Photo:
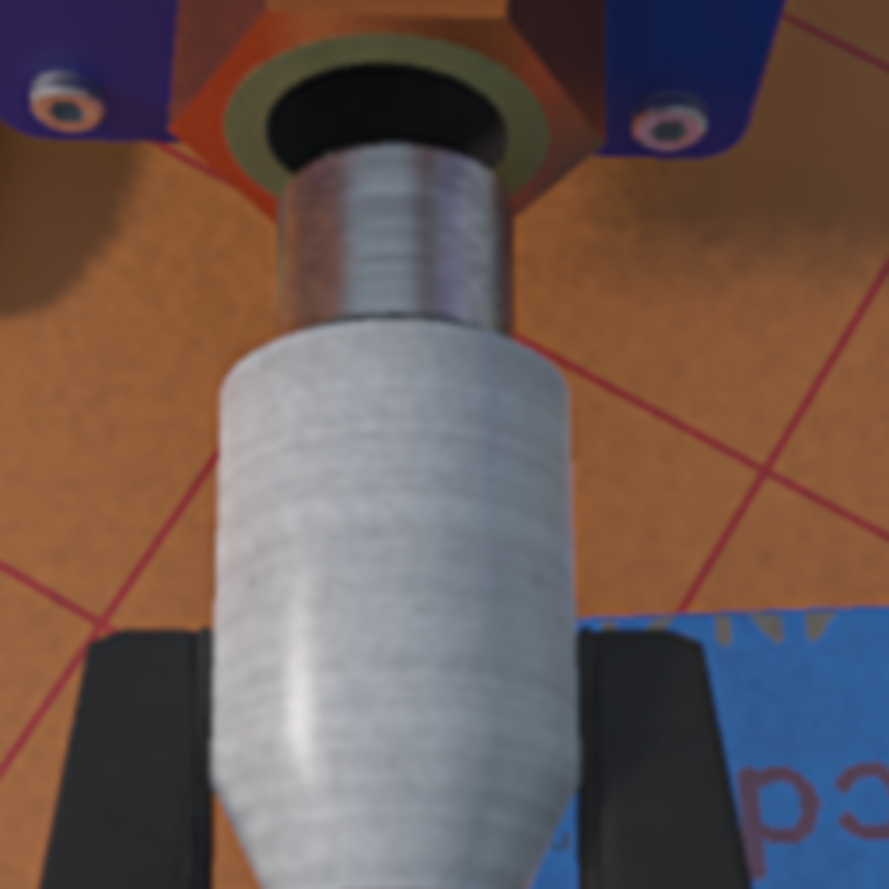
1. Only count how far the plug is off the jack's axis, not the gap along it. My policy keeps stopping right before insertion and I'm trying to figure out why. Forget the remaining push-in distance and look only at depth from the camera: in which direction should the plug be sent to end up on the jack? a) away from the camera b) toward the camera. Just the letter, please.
b
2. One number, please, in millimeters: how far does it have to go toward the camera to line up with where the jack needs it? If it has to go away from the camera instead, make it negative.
+1 mm
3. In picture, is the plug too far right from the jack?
Yes
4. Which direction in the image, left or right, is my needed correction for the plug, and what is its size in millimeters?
Left, 1 mm
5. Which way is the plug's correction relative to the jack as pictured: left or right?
Left
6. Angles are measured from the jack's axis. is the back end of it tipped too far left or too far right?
right
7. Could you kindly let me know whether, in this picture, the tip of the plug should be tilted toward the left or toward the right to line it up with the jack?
The tip should be tilted toward the right.
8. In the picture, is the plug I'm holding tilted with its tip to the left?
Yes
